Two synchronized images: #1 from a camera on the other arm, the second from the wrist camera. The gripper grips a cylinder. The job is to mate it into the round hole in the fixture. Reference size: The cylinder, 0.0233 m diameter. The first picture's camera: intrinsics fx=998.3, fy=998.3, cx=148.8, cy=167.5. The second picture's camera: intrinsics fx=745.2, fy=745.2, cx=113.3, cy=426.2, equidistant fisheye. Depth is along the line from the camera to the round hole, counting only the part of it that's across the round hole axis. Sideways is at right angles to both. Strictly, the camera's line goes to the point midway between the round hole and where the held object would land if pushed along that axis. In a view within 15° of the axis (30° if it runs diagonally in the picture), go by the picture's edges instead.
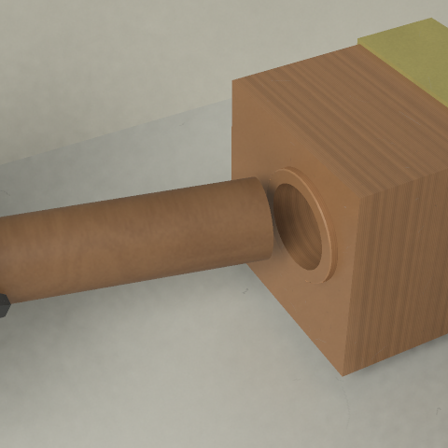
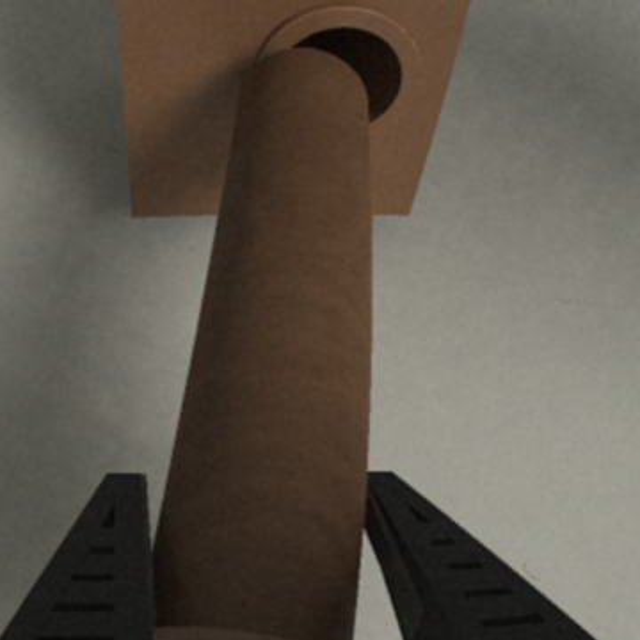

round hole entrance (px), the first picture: (296, 226)
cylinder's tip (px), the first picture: (259, 218)
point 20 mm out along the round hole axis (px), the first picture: (232, 249)
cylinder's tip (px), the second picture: (303, 102)
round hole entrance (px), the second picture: (339, 82)
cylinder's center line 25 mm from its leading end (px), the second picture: (297, 190)
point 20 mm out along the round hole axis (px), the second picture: (363, 148)
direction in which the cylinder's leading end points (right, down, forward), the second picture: [0.21, -0.85, 0.48]
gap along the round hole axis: 7 mm
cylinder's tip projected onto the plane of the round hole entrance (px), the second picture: (297, 81)
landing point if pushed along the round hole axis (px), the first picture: (281, 211)

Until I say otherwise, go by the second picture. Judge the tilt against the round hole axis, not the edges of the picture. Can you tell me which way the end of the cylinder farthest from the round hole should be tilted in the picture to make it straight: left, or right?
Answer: Right

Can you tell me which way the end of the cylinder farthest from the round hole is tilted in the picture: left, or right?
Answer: Left

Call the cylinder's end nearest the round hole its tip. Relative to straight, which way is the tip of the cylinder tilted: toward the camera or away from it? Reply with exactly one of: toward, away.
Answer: away

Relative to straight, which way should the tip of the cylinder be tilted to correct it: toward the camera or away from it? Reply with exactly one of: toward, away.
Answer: toward
